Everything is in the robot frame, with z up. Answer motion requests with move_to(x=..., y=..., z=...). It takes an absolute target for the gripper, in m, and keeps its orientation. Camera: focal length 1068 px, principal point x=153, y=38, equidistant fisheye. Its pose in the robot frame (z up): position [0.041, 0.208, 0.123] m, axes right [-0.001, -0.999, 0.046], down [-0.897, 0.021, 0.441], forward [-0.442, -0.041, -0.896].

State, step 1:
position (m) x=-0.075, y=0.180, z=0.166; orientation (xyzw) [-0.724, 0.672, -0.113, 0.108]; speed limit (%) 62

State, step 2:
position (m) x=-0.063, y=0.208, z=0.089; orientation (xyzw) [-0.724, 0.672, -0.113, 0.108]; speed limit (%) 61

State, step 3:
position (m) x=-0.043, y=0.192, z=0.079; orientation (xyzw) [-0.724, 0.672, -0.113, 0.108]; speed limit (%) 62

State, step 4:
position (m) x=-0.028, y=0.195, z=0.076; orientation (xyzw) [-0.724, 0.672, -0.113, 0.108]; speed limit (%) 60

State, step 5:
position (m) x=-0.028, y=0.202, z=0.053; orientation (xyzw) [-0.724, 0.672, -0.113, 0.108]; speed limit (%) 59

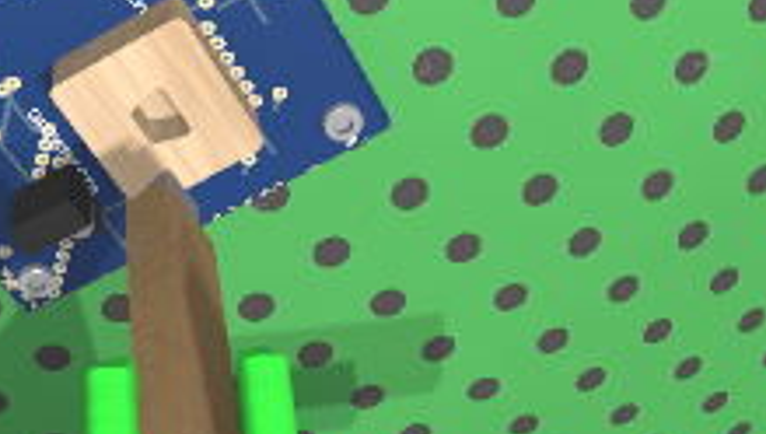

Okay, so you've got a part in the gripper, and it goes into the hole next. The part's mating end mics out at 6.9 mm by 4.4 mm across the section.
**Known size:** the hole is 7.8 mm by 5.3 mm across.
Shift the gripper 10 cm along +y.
move_to(x=-0.028, y=0.302, z=0.053)

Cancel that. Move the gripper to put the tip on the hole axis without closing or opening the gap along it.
move_to(x=-0.022, y=0.203, z=0.053)
